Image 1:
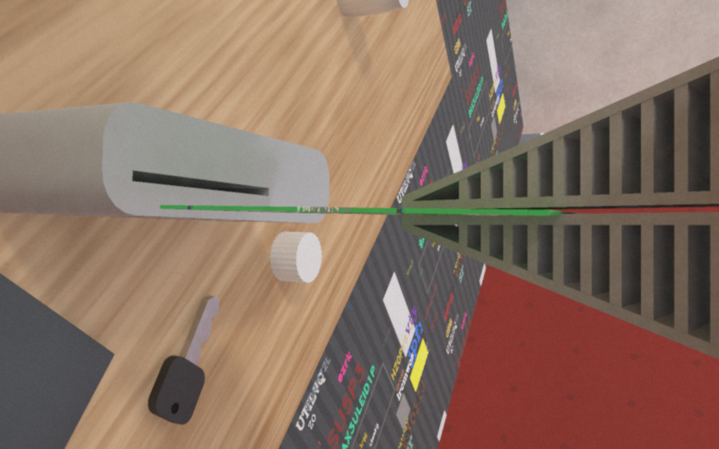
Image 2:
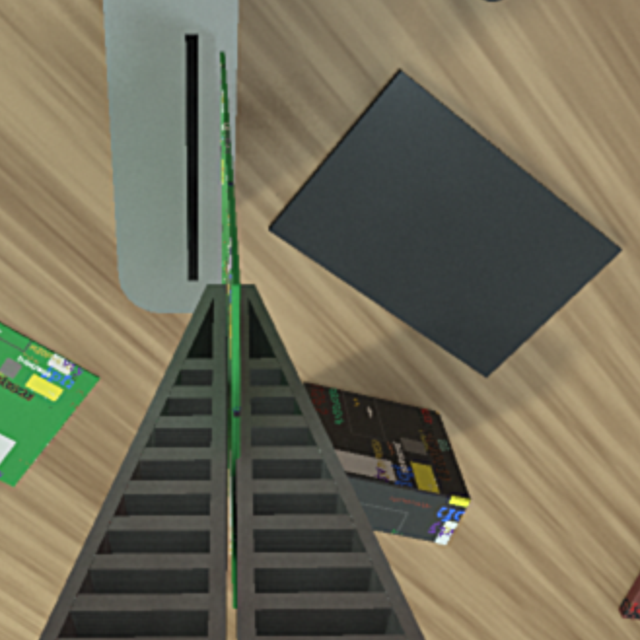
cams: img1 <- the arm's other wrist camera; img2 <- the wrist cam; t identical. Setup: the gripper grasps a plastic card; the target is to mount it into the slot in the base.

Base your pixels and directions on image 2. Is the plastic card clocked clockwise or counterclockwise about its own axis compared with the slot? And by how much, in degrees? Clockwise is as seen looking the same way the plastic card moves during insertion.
Counterclockwise, 1°
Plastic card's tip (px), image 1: [236, 209]
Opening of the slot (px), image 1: [210, 185]
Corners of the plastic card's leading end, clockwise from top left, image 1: [163, 205], [290, 209], [290, 212], [163, 209]
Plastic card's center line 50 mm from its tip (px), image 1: [410, 212]
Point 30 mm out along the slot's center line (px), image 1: [306, 184]
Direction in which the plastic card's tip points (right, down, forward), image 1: [-0.88, -0.02, 0.47]
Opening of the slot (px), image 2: [192, 167]
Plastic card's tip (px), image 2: [223, 183]
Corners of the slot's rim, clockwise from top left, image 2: [185, 34], [198, 34], [198, 281], [187, 281]
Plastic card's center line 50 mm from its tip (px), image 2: [229, 314]
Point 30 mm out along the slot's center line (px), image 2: [190, 227]
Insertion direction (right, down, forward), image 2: [-0.04, -0.53, 0.85]
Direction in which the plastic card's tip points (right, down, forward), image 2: [-0.04, -0.56, 0.83]
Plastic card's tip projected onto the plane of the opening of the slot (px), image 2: [222, 167]
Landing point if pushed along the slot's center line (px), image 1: [210, 209]
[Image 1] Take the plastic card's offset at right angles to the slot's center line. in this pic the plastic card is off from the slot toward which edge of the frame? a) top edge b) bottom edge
b
